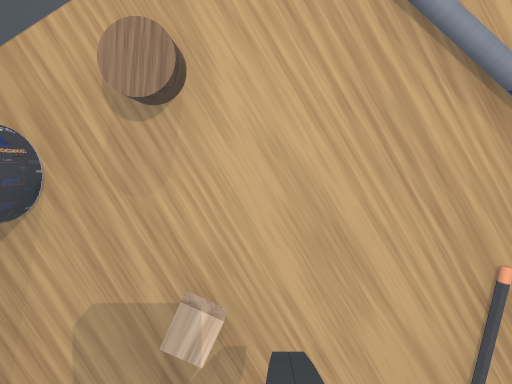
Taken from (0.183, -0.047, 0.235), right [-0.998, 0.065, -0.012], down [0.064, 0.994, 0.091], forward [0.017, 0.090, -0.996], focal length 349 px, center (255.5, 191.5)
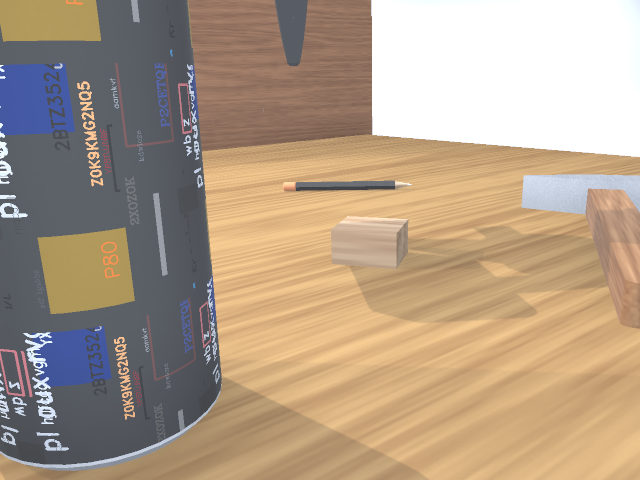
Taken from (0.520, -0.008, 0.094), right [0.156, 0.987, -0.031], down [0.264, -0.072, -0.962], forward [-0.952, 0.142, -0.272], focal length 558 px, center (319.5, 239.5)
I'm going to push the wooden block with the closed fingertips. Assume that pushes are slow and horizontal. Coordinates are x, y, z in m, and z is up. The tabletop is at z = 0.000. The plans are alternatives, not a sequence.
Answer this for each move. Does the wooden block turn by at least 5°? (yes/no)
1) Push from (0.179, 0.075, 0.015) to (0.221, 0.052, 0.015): yes
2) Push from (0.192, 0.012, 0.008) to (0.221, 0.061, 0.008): yes
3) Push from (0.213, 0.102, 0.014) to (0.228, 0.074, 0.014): yes
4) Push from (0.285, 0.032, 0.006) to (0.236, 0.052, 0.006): yes
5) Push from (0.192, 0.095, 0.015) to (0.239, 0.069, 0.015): yes
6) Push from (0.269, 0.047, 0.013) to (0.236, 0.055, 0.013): yes
